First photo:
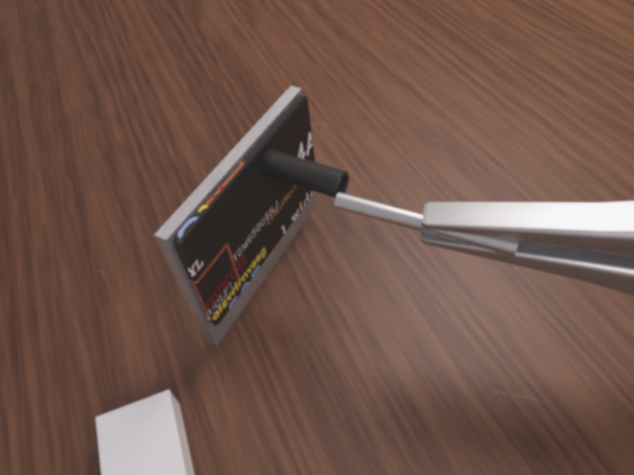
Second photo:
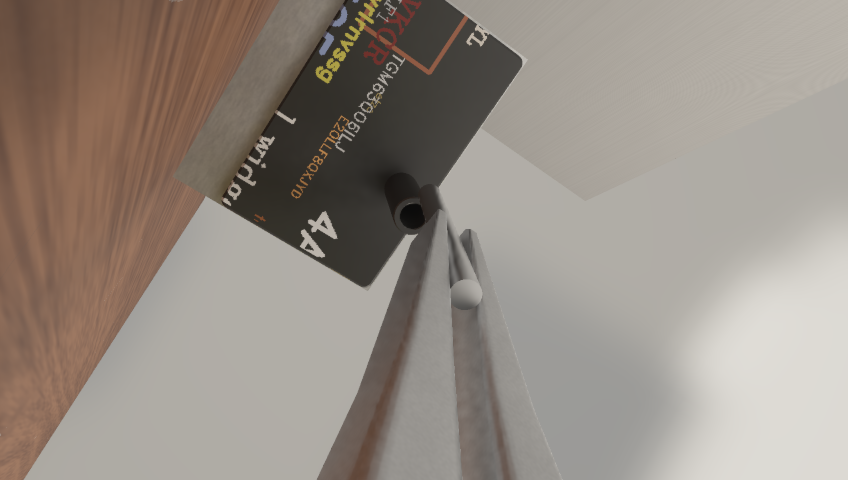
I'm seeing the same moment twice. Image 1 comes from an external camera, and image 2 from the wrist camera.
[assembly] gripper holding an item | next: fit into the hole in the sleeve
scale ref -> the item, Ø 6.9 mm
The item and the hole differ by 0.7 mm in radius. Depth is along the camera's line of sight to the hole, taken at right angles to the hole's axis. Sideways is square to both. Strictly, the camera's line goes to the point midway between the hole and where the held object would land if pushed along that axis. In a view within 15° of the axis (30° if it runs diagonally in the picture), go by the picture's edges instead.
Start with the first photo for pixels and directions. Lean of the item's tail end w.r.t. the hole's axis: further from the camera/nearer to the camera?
Further
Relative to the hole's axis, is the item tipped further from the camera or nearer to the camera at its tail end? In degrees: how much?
Further, 2.4°
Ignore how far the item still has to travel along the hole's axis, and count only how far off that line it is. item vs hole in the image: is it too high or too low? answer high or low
low
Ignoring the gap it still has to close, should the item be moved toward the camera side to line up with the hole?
No
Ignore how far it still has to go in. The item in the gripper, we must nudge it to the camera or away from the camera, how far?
Away from the camera, 6 mm.
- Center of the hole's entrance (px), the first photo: [343, 185]
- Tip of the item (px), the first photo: [337, 199]
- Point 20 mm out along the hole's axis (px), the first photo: [385, 198]
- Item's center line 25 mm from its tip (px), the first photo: [394, 215]
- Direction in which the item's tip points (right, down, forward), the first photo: [-0.91, -0.27, 0.32]
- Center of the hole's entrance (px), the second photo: [413, 216]
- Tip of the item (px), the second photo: [429, 194]
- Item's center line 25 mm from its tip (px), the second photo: [438, 220]
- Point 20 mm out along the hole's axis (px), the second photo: [421, 234]
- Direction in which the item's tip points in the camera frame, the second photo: [-0.09, -0.34, 0.94]
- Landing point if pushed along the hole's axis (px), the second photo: [428, 193]
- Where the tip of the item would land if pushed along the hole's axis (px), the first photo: [334, 198]
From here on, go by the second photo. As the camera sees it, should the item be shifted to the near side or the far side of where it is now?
the far side
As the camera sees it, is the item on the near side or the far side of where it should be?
the near side
